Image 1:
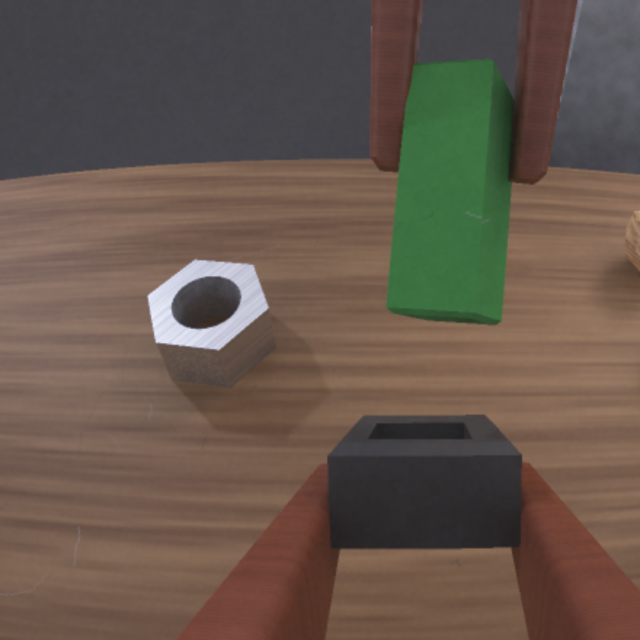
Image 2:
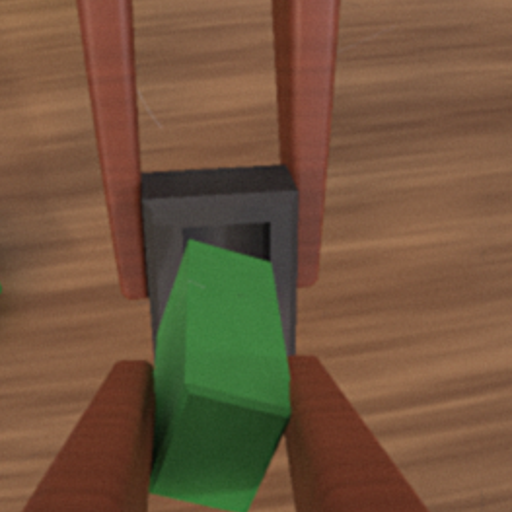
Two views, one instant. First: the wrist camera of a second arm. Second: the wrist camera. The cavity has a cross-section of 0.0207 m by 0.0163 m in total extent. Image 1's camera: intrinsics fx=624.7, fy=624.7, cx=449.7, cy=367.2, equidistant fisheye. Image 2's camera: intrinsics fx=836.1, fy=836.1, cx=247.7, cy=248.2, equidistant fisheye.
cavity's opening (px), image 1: (420, 430)
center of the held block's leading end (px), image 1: (447, 319)
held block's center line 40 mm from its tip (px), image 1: (466, 86)
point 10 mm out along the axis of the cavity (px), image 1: (420, 371)
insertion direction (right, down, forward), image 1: [0.00, 1.00, 0.04]
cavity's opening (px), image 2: (227, 275)
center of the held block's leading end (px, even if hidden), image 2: (212, 296)
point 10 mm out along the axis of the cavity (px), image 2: (234, 300)
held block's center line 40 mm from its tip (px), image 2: (217, 452)
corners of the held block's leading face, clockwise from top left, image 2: (192, 242), (264, 263), (232, 346), (163, 328)
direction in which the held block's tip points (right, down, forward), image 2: [-0.05, -0.43, 0.90]
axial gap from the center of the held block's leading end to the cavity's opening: 18.6 mm
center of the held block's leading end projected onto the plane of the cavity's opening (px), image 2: (203, 248)
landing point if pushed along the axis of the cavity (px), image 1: (447, 435)
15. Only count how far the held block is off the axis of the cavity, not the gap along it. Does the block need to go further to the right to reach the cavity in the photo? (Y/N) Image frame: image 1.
N
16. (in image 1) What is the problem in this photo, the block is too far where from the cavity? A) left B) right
B
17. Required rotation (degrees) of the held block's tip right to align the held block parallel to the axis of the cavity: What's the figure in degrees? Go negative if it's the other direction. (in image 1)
4.8
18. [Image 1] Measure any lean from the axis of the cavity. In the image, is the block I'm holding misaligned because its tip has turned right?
No
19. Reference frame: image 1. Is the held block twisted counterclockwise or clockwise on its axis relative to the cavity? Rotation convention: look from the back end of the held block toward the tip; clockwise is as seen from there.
clockwise
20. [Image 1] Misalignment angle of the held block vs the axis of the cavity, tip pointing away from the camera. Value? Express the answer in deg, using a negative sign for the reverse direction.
-0.2
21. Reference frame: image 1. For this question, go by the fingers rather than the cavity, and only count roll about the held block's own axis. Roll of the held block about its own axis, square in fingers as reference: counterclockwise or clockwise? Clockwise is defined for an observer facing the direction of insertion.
clockwise
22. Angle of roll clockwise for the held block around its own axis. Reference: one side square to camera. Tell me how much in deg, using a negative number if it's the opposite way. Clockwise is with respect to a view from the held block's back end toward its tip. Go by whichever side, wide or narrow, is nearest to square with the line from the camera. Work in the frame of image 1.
17.5
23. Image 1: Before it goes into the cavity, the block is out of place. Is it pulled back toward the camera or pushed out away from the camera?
Pulled back
